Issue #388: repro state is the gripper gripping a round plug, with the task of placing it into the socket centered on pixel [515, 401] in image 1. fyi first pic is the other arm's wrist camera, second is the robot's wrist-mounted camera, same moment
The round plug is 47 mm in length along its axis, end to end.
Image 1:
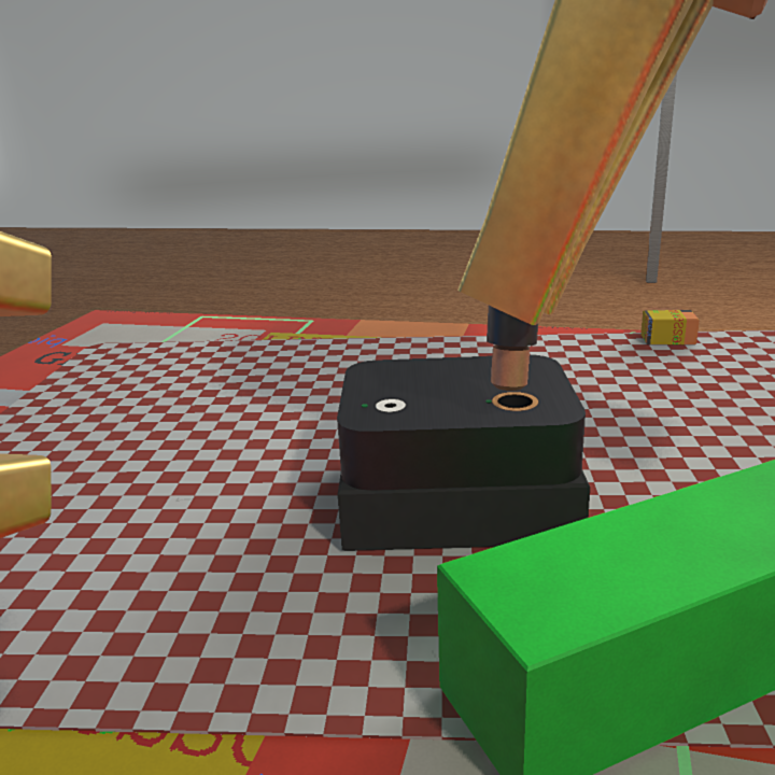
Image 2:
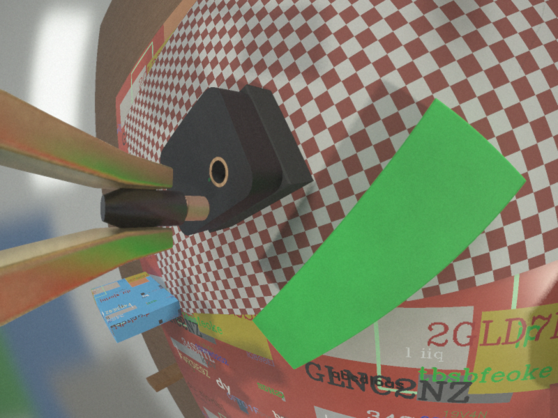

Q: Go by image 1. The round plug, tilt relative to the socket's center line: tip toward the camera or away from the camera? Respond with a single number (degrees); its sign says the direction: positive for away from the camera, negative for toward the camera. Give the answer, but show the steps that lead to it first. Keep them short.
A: If it were straight, the round plug would be seen about 67° from end-on
It's seen about 77° from end-on
Its back end leans 77 - 67 = 10° away from the camera, so its tip points toward the camera
Answer: -10
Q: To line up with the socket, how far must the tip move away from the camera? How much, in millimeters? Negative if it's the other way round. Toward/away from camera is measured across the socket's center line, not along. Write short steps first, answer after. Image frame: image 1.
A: Image 1: tip at (508, 387), socket at (515, 401)
Image 2: tip at (205, 208), socket at (218, 172)
Let g be the gap along the axis, d the offset away from image 1's camera, and s the offset to the right in image 1
s ≈ -2.1 mm
In image 1 it looks 4.0 mm out along the axis: 0.91 g + 0.41 d = 4.0
In image 2 it looks 15.9 mm across the axis (down is positive): -0.96 d - 0.28 s = 15.9
Solving: g = 11.6 mm, d = -16.0 mm
Answer: 16.0
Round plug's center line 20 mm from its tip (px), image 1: (512, 322)
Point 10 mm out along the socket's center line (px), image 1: (515, 372)
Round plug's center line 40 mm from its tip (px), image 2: (120, 208)
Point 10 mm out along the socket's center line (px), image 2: (201, 173)
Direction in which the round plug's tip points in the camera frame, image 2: [0.63, 0.00, 0.78]
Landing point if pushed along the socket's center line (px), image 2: (224, 204)
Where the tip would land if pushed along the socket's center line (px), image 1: (508, 422)
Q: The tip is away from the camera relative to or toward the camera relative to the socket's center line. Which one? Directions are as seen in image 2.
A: Toward
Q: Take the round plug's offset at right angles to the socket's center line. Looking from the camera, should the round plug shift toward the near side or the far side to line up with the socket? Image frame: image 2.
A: Far side
